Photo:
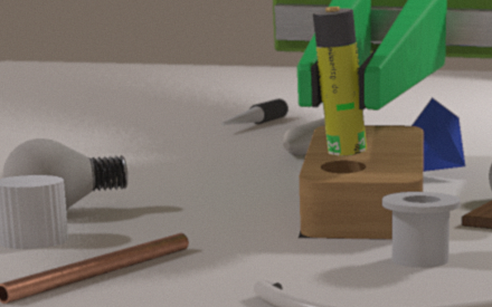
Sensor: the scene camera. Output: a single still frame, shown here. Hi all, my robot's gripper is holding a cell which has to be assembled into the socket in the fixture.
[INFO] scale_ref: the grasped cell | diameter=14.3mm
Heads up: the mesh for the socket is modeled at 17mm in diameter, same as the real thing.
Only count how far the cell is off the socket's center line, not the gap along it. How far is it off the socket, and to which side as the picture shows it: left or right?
1.7 mm to the right

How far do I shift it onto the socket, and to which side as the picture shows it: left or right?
1.7 mm to the left

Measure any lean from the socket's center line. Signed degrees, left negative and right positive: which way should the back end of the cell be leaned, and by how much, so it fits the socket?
+5°

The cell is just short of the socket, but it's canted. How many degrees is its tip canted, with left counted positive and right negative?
-5°
